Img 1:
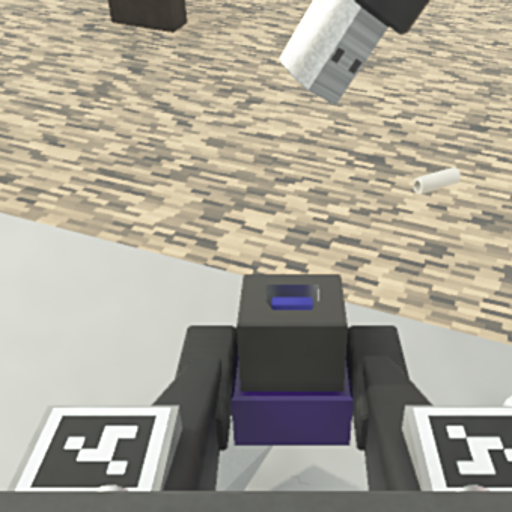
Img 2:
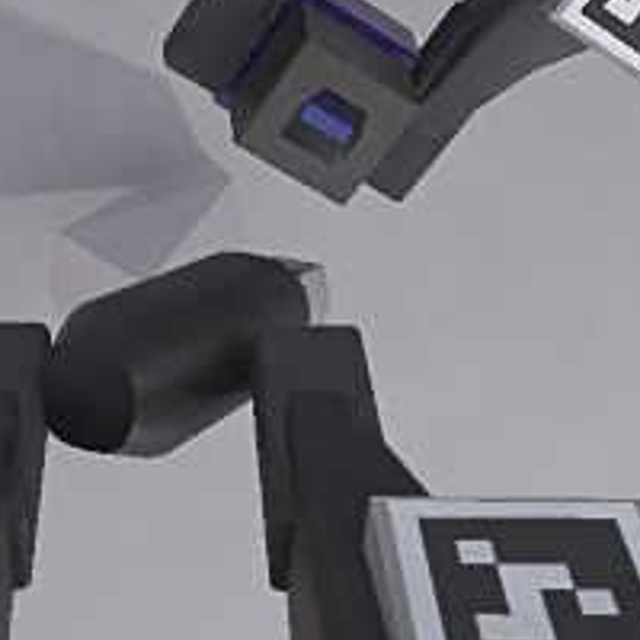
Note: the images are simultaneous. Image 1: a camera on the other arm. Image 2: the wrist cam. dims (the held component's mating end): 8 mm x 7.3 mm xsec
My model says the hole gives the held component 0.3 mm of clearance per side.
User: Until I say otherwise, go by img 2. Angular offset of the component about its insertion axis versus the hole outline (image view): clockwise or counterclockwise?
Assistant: counterclockwise

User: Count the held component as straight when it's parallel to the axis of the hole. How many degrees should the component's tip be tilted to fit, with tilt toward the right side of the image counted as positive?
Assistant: -23°

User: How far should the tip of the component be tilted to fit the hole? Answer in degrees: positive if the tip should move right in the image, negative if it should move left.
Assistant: -23°

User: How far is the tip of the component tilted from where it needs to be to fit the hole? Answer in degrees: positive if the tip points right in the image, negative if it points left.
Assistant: +23°

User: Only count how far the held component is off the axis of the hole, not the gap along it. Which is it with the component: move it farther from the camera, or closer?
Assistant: Move it closer to the camera, 3 mm.

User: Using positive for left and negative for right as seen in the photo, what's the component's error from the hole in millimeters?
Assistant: +7 mm

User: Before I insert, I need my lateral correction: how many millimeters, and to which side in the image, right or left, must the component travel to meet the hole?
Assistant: 7 mm, right

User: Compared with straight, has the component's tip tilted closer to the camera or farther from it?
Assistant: Farther from the camera.
